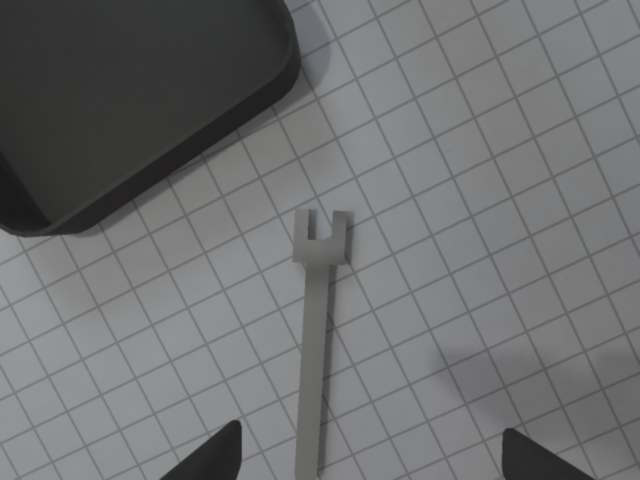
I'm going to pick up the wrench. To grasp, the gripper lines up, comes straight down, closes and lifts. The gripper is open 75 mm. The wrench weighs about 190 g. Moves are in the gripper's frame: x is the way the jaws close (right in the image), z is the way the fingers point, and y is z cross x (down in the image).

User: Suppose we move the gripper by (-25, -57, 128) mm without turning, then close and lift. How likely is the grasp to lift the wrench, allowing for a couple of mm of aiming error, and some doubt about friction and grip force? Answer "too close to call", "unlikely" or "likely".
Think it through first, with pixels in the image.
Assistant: Open fingertips: (252, 230) and (373, 231)
Their height above the table: 5 mm
Way in: clear.
The fingers overlap it by 3 mm from their tips.
Width at the pads: 31 mm
Once gripped, the pads press on it head-on.
Weight: about 190 g
Center of mass: (314, 333), 63 mm horizontally from the middle of where it's gripped
The pads can hold that.
Answer: likely

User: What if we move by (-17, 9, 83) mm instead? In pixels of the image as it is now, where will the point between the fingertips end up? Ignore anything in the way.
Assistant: (322, 363)

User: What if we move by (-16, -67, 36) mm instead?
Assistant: (321, 214)

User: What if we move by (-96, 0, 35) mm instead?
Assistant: (117, 383)

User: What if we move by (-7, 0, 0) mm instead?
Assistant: (345, 445)

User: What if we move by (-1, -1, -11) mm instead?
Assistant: (368, 468)

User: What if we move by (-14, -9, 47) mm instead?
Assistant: (326, 355)

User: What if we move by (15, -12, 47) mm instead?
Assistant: (396, 349)
